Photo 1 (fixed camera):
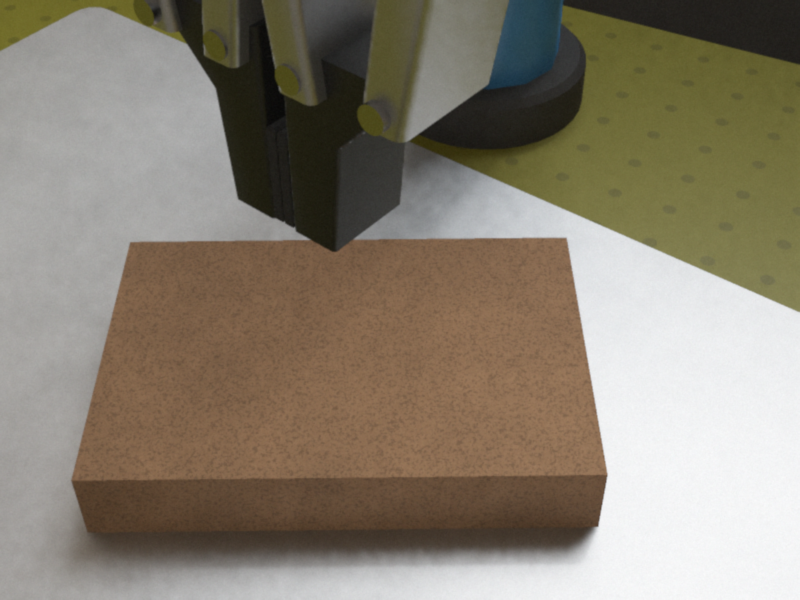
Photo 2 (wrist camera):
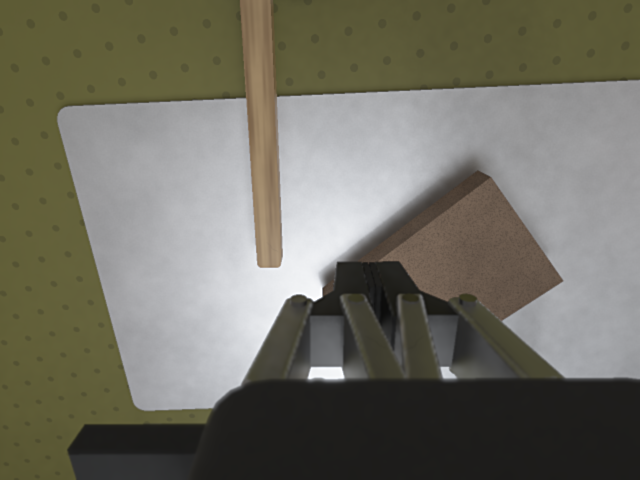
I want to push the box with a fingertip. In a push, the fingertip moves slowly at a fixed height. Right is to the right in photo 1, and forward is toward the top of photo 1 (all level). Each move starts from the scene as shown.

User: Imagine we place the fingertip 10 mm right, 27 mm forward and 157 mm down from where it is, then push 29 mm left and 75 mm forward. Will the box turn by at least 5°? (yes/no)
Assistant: yes

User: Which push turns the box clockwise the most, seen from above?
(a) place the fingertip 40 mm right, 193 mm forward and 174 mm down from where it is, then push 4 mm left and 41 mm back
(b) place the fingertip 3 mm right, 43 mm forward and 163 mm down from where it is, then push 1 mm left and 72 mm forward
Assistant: (a)

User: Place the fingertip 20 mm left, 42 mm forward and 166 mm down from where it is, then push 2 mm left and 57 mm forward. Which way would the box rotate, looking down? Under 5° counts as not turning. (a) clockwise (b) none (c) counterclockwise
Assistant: a

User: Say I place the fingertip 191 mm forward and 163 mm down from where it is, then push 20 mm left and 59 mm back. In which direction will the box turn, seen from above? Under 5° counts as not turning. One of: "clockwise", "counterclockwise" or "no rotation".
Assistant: counterclockwise

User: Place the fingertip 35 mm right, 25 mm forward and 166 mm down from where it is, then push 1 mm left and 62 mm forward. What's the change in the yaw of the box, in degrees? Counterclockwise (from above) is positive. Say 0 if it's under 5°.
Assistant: 15

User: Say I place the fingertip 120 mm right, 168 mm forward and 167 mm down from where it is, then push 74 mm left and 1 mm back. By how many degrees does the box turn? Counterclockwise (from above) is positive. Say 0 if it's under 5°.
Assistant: 13

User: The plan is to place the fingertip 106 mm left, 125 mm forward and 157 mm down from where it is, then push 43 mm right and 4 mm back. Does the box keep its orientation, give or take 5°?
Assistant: Yes.

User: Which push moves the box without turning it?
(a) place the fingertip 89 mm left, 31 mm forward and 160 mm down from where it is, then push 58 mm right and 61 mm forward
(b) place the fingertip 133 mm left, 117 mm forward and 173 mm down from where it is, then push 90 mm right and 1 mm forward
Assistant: (b)

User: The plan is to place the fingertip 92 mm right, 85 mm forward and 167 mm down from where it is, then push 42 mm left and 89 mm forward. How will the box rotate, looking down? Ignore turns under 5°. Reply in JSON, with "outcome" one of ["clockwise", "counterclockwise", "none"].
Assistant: {"outcome": "counterclockwise"}

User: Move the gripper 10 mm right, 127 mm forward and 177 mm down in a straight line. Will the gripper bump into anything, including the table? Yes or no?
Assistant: Yes

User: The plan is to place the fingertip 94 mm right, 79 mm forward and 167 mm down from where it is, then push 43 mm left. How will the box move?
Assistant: It slides, and turns clockwise by about 10° (seen from above).

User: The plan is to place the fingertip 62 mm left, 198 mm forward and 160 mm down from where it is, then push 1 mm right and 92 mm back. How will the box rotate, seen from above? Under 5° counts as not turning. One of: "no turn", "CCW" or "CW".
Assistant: CCW
